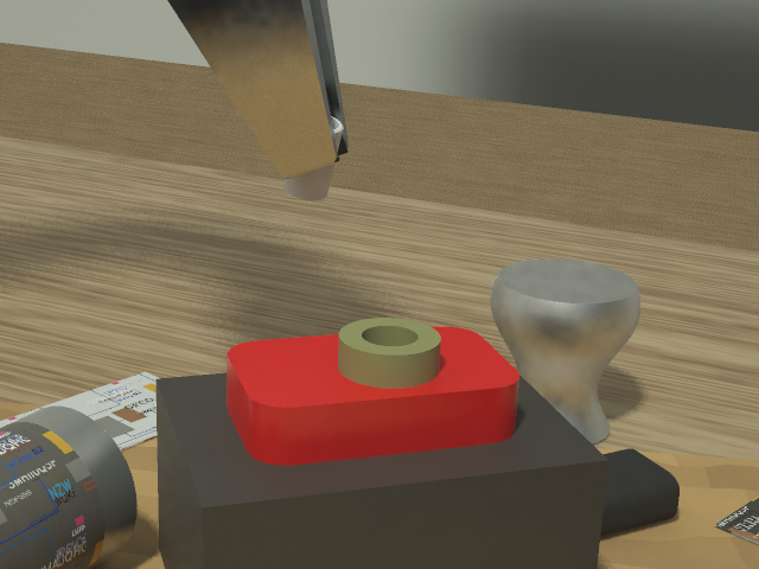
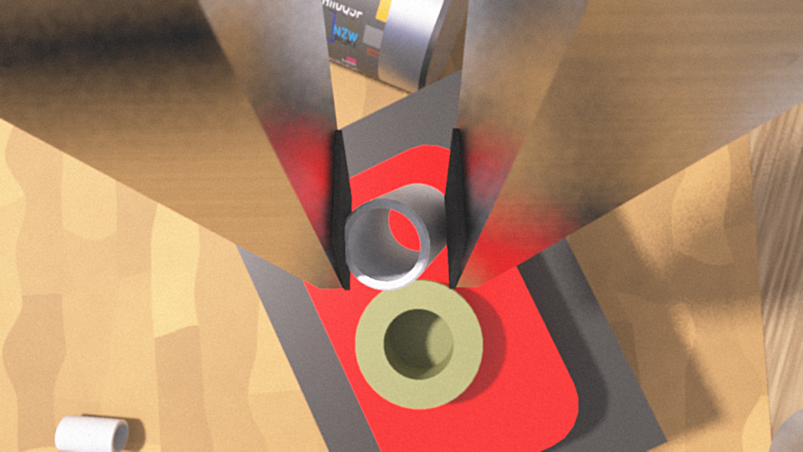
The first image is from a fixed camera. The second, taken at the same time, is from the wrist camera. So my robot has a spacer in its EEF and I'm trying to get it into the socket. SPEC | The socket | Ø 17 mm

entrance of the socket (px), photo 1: (389, 335)
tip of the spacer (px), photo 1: (305, 189)
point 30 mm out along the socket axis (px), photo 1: (394, 240)
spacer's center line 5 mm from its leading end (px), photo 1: (309, 174)
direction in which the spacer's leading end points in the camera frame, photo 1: [-0.23, 0.84, 0.49]
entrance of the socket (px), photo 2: (418, 344)
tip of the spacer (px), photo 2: (417, 221)
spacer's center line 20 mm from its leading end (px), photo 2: (387, 242)
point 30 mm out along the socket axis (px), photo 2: (411, 365)
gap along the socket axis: 42.8 mm
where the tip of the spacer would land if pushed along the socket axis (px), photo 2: (426, 232)
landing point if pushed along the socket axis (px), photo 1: (302, 325)

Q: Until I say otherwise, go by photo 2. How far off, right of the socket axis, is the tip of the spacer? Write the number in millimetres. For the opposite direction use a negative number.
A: 1.9

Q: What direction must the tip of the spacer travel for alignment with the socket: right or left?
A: left

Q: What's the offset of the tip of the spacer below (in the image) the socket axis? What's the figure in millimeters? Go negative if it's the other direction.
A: -27.0

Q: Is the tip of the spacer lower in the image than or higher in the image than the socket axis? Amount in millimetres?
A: higher, 27.0 mm

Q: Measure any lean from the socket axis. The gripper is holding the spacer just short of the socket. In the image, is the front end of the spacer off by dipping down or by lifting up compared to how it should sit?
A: up

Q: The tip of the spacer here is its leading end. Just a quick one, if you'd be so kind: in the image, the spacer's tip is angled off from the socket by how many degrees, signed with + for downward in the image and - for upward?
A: -12°
